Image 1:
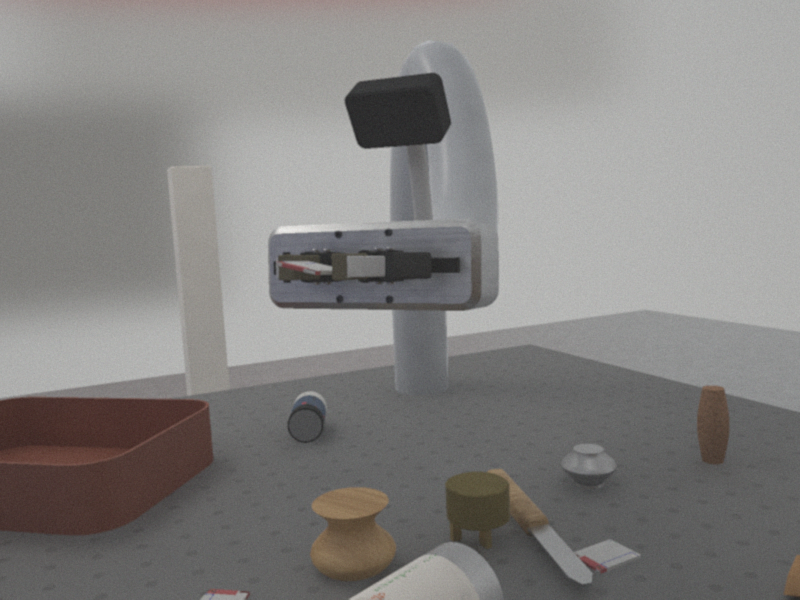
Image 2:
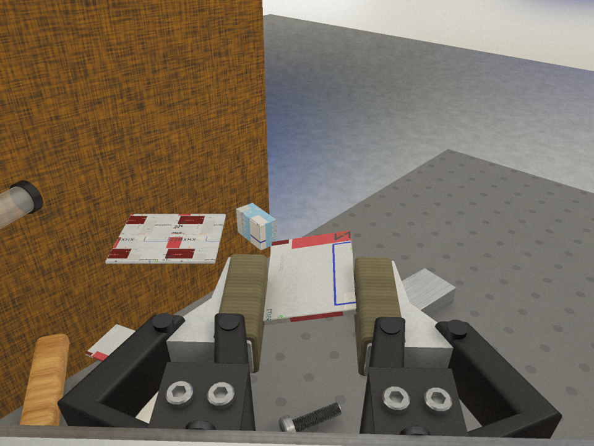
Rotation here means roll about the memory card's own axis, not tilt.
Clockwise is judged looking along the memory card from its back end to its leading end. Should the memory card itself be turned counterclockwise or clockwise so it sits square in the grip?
Clockwise
